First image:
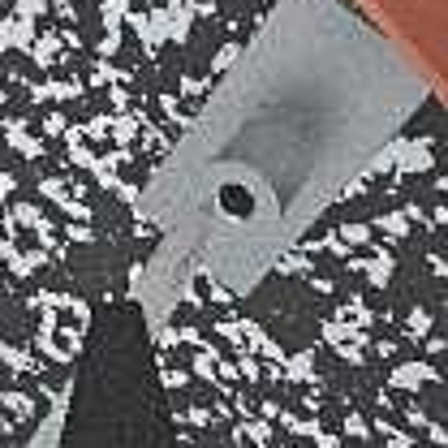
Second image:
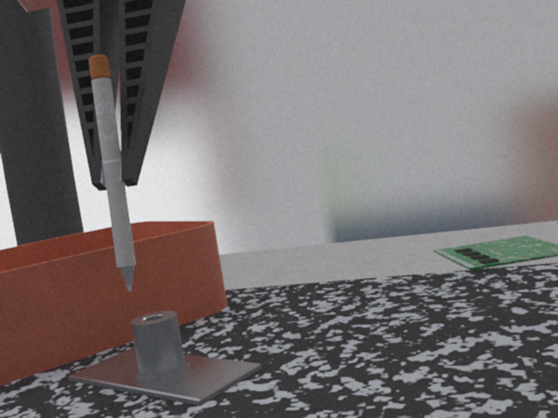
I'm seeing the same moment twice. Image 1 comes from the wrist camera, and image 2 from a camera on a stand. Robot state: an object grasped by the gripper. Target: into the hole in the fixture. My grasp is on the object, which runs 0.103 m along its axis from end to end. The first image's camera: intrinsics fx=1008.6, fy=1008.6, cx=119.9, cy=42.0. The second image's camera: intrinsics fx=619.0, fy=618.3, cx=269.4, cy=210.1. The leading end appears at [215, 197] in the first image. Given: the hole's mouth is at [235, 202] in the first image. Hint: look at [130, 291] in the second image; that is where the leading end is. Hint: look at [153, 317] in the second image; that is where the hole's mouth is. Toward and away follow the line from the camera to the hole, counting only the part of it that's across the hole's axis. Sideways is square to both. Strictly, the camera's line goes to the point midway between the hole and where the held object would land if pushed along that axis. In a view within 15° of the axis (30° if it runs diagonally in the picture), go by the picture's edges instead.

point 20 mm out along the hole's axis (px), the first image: [196, 252]
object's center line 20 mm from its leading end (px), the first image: [180, 253]
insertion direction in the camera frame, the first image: [0.48, -0.37, 0.80]
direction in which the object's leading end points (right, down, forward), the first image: [0.40, -0.39, 0.83]
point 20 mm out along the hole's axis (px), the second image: [145, 272]
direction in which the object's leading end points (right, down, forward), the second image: [0.13, 0.99, 0.01]
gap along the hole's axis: 12.7 mm
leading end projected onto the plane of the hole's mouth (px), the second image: [134, 319]
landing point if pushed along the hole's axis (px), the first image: [239, 167]
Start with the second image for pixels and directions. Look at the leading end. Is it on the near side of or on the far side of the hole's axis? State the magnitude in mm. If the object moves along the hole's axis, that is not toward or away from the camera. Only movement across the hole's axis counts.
3.8 mm to the far side
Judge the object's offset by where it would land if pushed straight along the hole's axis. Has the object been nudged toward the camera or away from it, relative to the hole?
Away from it
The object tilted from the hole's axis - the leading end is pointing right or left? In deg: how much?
2 degrees left
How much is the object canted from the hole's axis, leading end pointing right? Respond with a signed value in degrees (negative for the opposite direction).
-2
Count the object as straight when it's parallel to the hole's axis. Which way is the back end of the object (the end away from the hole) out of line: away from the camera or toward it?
Away from the camera
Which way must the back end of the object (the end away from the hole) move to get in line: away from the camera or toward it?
Toward it
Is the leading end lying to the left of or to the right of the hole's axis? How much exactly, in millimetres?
8.0 mm left
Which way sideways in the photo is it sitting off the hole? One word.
left
